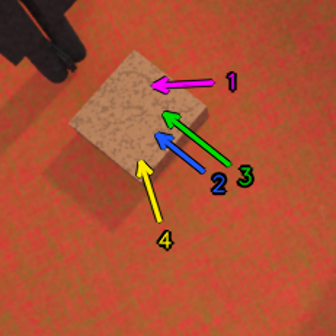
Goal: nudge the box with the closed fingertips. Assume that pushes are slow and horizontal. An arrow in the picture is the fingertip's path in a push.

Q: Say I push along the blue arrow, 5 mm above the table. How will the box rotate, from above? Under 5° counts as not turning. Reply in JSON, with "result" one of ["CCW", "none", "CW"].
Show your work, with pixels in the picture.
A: The push goes from (202, 171) to (158, 135).
In the picture, it goes mostly left.
The center of mass is at (140, 120).
The push's line passes through the center of mass.
Pushing left, through the center of mass, slides it with almost no turn.
Answer: {"result": "none"}
